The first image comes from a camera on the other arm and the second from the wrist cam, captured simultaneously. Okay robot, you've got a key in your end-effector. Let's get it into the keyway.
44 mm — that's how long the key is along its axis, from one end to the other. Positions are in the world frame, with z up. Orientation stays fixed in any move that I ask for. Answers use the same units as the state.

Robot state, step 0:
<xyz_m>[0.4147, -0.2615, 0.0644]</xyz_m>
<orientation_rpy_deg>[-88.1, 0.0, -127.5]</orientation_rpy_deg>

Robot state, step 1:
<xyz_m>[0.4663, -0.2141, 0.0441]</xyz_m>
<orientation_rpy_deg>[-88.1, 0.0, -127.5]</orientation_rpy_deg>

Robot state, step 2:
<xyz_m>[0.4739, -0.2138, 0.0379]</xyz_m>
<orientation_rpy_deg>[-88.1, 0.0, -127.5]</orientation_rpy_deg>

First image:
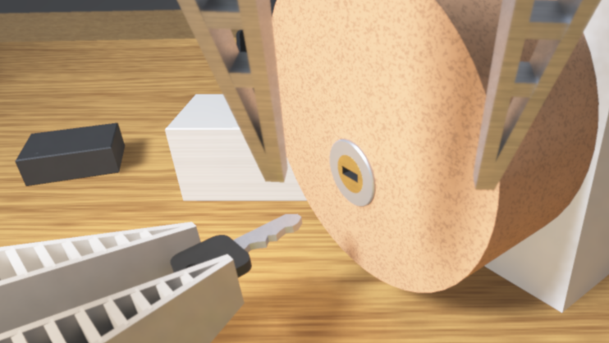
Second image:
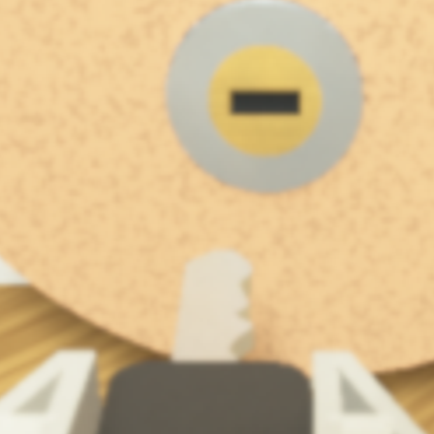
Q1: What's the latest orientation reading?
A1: [-88.1, 0.0, -127.5]

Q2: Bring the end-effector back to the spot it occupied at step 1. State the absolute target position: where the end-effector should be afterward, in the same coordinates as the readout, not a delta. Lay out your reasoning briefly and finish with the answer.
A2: Now at [0.4739, -0.2138, 0.0379]
Move by [-0.0076, -0.0003, 0.0062]
x: 0.4739 - 0.0076 = 0.4663
y: -0.2138 - 0.0003 = -0.2141
z: 0.0379 + 0.0062 = 0.0441
=> [0.4663, -0.2141, 0.0441]
